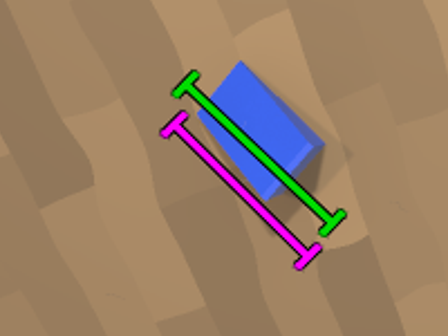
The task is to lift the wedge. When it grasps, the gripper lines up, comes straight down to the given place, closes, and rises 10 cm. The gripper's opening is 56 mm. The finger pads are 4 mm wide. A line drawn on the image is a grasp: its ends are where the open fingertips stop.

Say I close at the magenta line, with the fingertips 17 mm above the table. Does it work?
No.
